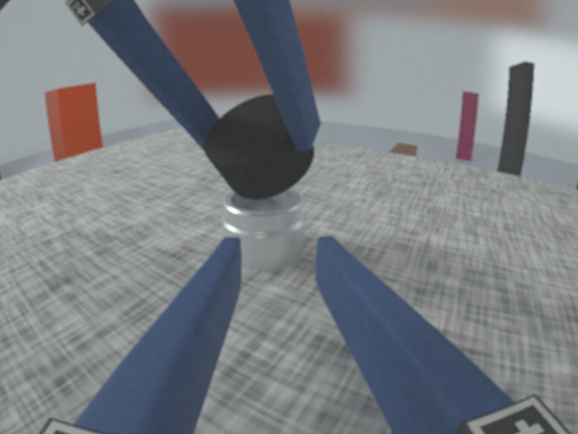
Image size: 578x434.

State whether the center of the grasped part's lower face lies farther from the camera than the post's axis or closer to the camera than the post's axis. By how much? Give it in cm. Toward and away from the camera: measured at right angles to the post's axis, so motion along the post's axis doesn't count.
Hard to tell from this view: probably between 0.60 cm closer and 0.40 cm farther. I'd look again from closer, or from another side.
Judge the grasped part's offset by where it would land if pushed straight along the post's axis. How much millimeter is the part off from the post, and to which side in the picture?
4.8 mm to the right
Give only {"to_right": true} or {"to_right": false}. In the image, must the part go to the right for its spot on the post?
{"to_right": false}
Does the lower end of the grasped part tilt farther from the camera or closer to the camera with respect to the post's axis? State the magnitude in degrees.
farther, 28.3°
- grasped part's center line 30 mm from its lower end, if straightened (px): (268, 114)
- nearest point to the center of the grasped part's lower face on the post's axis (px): (262, 160)
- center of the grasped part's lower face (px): (269, 161)
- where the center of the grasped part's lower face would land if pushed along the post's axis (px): (270, 199)
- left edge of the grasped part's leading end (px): (228, 175)
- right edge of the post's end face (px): (300, 197)
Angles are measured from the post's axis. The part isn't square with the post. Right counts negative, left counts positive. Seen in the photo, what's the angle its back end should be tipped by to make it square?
-22.5°
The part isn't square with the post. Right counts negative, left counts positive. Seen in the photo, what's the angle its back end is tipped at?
22.5°
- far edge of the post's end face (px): (263, 185)
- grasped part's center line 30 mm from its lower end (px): (249, 127)
